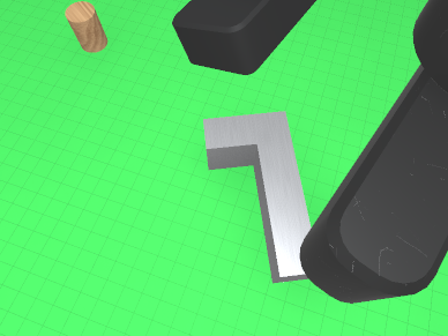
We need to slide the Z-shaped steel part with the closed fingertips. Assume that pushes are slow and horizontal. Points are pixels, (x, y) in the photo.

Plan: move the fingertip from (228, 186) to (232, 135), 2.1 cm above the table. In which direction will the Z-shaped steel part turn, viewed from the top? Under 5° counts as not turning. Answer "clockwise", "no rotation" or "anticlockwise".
clockwise
